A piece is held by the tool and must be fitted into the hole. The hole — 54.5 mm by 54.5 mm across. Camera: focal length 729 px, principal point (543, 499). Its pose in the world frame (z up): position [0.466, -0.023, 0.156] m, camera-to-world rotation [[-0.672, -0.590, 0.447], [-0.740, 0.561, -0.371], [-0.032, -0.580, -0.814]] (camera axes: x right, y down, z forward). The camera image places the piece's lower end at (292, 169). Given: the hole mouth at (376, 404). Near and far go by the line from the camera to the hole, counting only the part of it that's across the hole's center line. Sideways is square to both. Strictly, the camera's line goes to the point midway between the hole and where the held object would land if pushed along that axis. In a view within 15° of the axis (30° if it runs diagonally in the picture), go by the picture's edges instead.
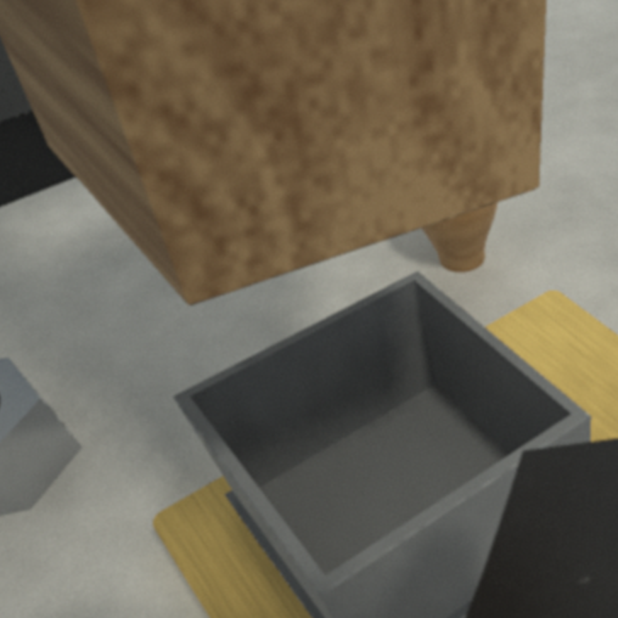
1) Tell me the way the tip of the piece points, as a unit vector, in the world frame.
[-0.04, 0.13, -0.99]
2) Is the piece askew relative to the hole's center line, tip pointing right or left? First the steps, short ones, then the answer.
Tip at (292, 169)
10 mm back along its center line: (276, 94)
If it were straight, that would be at (268, 98)
The difference has a component of 8.5 px right
At about 7.69 px/mm, that's 8.5 / 7.69 = 1.1 mm
Its rear end leans asin(1.1 / 10) = 6° that way, so its tip points left
=> left
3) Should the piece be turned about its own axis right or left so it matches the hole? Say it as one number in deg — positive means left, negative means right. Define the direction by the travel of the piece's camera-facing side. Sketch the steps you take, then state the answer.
Across its tip, its midline runs from (114, 217) to (435, 131)
Matched to the hole, that would run from (114, 217) to (435, 131)
So it's rolled about 0°
=> 0
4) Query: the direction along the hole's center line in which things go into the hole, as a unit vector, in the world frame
[0.00, 0.00, -1.00]
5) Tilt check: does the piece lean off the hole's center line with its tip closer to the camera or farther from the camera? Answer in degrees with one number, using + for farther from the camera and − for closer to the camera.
-5
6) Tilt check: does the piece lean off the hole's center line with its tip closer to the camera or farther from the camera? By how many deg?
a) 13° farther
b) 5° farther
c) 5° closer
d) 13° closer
c
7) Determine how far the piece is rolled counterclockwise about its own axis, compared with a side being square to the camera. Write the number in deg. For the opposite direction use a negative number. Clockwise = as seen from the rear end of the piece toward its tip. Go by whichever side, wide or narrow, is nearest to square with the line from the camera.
+22
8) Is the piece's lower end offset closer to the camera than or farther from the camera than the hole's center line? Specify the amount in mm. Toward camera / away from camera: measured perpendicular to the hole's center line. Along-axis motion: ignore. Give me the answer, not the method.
1.2 mm farther
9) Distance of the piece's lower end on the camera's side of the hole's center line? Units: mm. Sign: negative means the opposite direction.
-1.2
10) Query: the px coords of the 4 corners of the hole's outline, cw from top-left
(189, 396), (414, 279), (571, 413), (325, 575)
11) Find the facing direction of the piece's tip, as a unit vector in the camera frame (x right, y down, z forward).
[-0.04, 0.67, 0.74]
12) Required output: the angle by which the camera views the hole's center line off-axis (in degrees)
45
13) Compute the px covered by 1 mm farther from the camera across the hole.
3.7
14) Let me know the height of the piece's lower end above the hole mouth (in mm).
48.6
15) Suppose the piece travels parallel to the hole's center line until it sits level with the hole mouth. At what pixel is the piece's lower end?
(369, 402)
